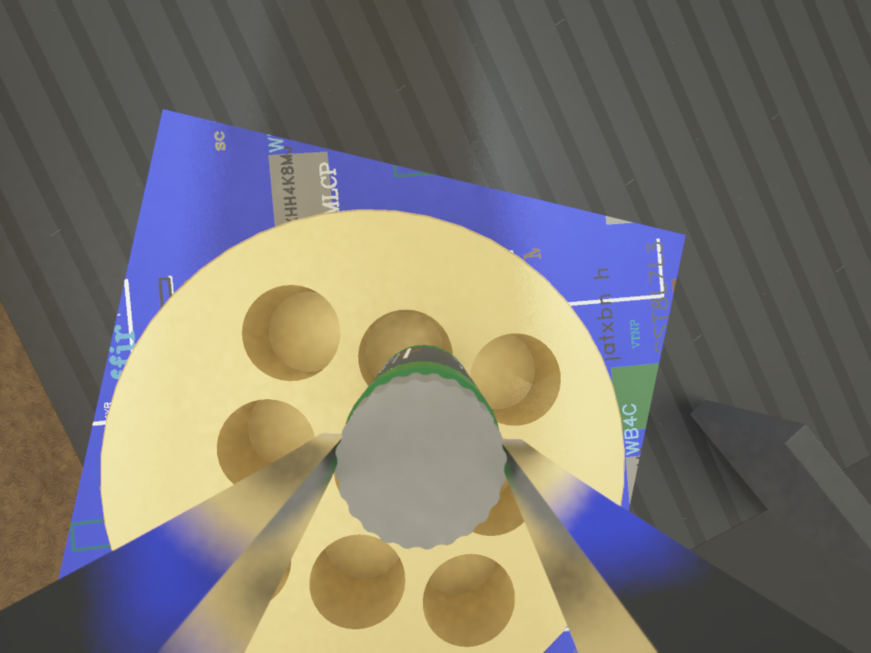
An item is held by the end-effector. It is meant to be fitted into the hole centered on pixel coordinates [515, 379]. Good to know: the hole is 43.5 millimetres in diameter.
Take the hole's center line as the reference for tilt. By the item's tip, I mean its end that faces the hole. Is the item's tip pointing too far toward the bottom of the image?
No
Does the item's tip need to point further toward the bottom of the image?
Yes
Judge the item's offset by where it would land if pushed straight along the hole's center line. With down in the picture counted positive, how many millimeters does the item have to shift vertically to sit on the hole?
-4.2 mm
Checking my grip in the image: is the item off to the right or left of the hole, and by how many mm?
Left, 43.3 mm
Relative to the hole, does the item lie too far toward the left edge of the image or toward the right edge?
It lies too far toward the left edge.
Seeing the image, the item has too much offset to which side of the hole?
The left
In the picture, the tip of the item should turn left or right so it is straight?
left
